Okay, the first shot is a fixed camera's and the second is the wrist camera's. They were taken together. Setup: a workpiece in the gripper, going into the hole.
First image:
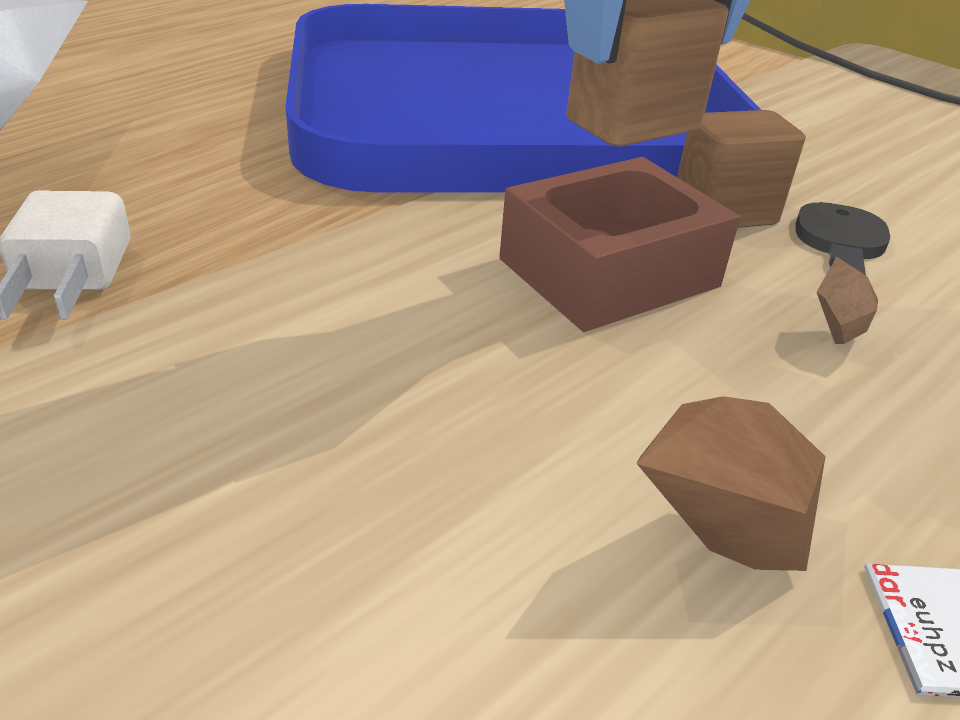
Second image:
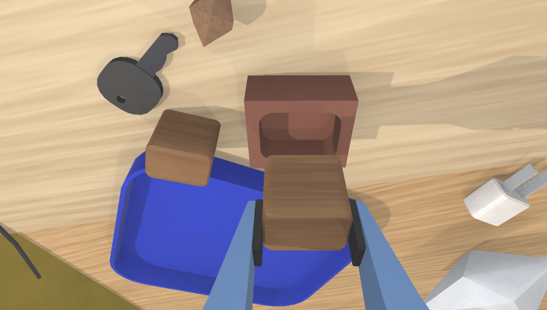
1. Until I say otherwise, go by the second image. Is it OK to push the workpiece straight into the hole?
Yes. It's lined up and straight, so slide it straight in.
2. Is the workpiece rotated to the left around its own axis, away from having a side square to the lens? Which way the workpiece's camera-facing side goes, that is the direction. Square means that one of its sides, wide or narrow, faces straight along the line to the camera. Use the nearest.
no
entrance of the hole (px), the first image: (622, 201)
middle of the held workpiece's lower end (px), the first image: (633, 123)
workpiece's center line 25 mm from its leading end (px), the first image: (653, 14)
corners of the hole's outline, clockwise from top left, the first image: (534, 191), (640, 167), (710, 210), (600, 240)
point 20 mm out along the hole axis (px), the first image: (635, 125)
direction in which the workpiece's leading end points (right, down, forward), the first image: [-0.07, 0.79, 0.61]
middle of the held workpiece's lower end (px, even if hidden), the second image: (301, 172)
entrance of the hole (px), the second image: (299, 138)
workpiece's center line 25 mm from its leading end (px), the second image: (305, 227)
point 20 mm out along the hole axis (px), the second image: (301, 170)
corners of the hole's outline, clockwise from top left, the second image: (258, 112), (343, 112), (335, 160), (260, 160)
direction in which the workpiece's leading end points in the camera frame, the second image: [0.00, -0.67, 0.74]
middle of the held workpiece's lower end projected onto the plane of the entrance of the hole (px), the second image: (299, 139)
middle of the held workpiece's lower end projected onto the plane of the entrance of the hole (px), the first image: (619, 199)
